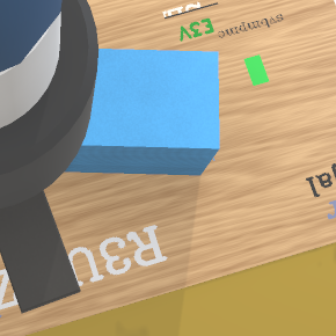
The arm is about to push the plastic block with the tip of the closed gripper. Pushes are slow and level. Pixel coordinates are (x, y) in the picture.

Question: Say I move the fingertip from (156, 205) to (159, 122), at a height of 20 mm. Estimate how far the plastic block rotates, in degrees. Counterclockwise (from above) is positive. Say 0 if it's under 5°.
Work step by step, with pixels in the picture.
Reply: In the picture, it goes mostly up.
The center of mass is at (125, 114).
The push's line passes right of the center of mass.
Pushing up, right of the center of mass, turns it counterclockwise.
Answer: 34
